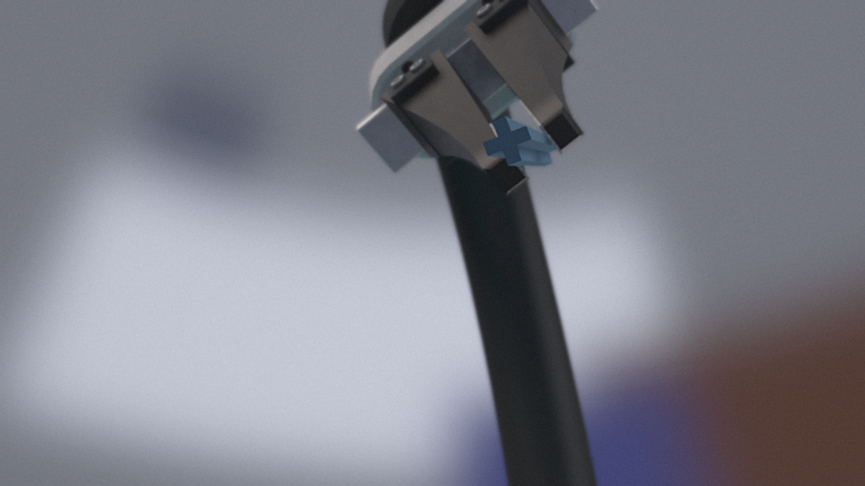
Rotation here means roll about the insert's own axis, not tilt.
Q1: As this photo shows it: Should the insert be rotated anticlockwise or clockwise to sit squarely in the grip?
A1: anticlockwise
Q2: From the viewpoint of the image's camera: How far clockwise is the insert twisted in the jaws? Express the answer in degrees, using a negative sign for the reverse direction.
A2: 17
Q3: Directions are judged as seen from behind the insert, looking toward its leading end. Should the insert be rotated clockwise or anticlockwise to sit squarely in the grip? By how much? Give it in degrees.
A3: clockwise, 17°
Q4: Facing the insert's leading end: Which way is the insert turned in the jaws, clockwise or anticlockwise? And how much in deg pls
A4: clockwise, 17°
